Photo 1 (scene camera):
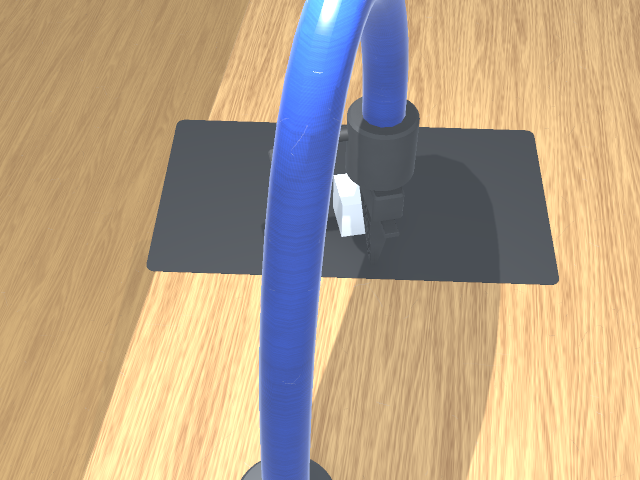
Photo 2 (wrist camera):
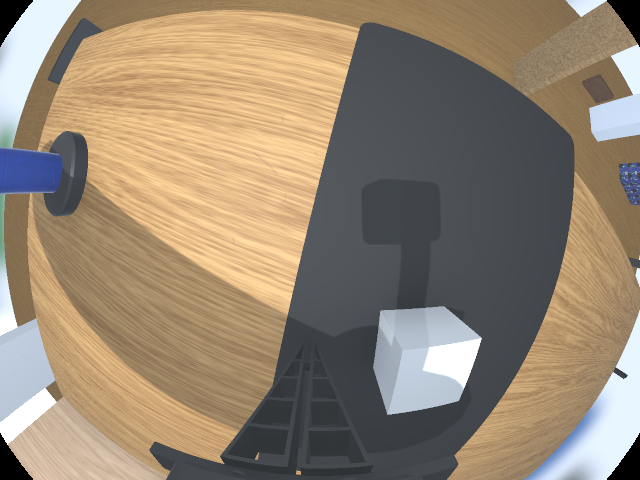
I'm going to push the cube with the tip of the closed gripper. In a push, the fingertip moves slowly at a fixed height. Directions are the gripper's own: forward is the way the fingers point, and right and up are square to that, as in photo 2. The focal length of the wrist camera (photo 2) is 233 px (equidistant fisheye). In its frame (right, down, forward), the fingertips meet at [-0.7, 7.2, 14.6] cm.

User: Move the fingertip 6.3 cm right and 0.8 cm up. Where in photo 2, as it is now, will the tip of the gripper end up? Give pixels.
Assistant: [401, 332]

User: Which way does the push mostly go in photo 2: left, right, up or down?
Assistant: right

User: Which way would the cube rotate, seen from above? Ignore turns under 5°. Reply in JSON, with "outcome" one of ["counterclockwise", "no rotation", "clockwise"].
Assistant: {"outcome": "clockwise"}
